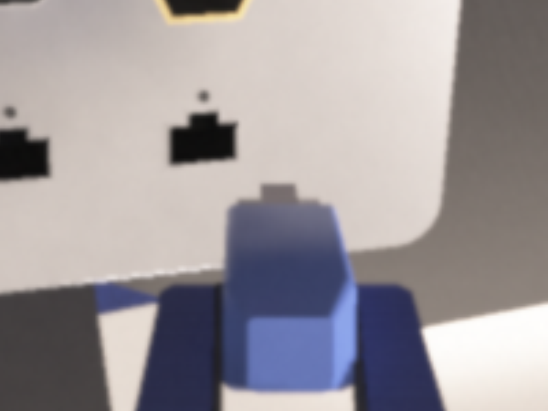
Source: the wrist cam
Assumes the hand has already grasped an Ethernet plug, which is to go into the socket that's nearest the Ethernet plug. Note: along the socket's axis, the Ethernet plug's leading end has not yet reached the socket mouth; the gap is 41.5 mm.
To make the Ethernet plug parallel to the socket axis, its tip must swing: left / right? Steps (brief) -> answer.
Tip at (277, 219)
50 mm back along its center line: (290, 348)
If it were straight, that would be at (418, 409)
The difference has a component of 123.8 px left
At about 8.72 px/mm, that's 123.8 / 8.72 = 14.2 mm
Its back end leans asin(14.2 / 50) = 16° that way, so its tip points right
Answer: Left
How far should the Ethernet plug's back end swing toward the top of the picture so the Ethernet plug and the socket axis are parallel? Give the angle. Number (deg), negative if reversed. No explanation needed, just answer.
-10
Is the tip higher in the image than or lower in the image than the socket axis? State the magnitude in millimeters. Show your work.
Tip at (277, 219), socket at (203, 143)
Gap along the axis ≈ 41.5 mm
Pushed straight in, it lands at (201, 117)
Its miss has a component of 26.4 px toward the top of the picture
Scale that way ≈ 5.44 px/mm
Offset = 26.4 / 5.44 = 4.9 mm
Answer: 4.9 mm higher
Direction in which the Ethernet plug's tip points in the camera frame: [0.00, -0.27, 0.96]
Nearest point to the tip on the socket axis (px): (278, 249)
